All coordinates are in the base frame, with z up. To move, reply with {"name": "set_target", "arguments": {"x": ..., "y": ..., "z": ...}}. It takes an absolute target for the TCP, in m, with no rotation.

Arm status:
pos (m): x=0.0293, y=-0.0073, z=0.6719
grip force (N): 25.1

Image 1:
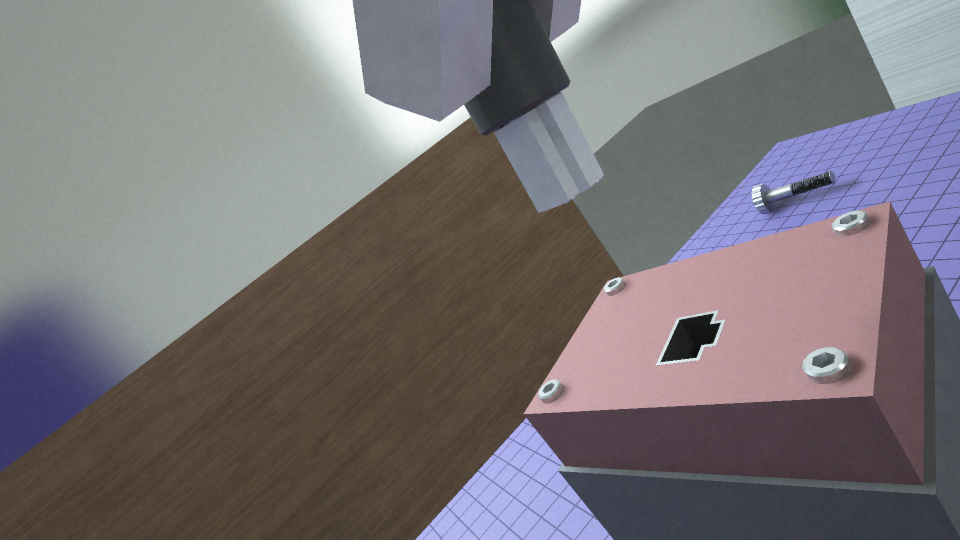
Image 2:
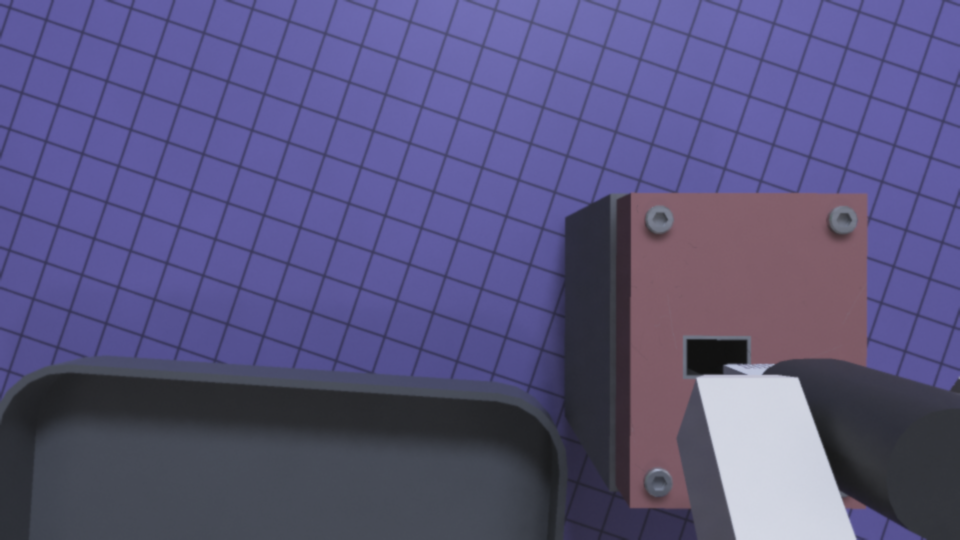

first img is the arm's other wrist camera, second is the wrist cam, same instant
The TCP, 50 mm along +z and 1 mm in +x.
{"name": "set_target", "arguments": {"x": 0.0303, "y": -0.0073, "z": 0.7219}}
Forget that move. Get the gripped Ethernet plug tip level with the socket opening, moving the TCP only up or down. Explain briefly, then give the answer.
Now at x=0.0293, y=-0.0073, z=0.6719
Move by x=0.0000, y=0.0000, z=-0.0364
x: 0.0293 + 0.0000 = 0.0293
y: -0.0073 + 0.0000 = -0.0073
z: 0.6719 - 0.0364 = 0.6355
=> {"name": "set_target", "arguments": {"x": 0.0293, "y": -0.0073, "z": 0.6355}}
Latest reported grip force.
25.1 N
